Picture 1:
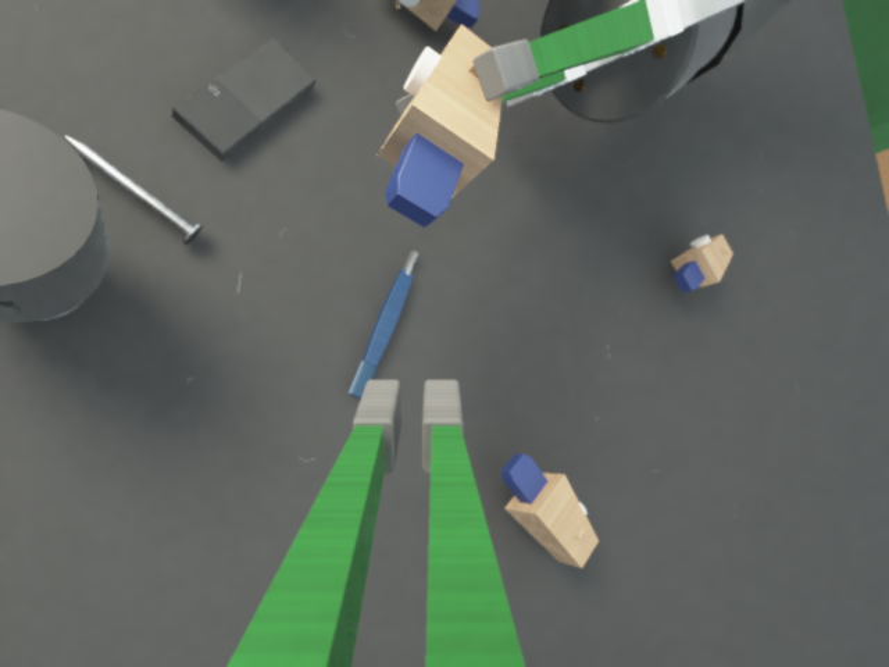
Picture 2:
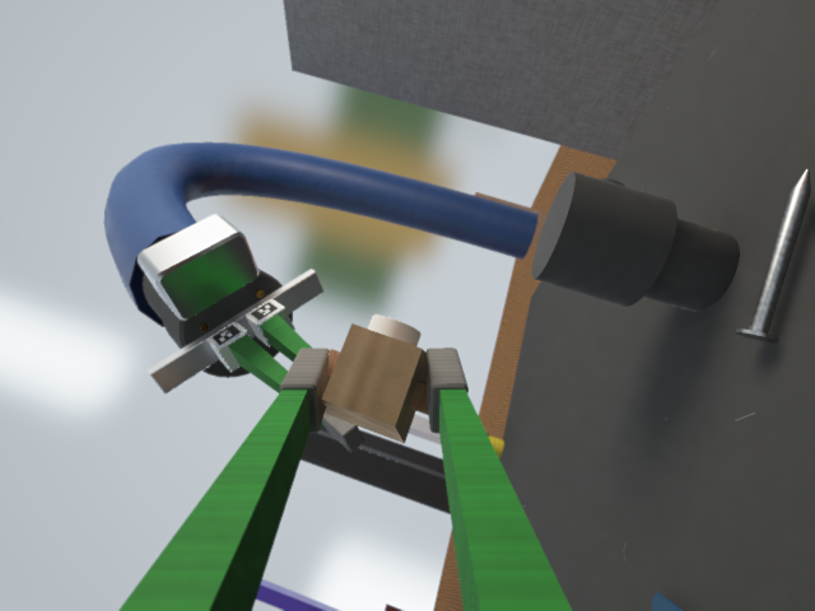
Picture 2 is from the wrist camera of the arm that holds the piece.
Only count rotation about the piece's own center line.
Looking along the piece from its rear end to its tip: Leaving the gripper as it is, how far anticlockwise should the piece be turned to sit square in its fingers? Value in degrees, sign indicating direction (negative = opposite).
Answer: 20
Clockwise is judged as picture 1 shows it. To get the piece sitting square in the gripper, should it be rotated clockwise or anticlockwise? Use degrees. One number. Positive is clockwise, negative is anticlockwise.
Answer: 20
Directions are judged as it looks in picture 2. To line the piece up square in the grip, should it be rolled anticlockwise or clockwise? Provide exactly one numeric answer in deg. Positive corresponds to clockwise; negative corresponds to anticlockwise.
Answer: -20
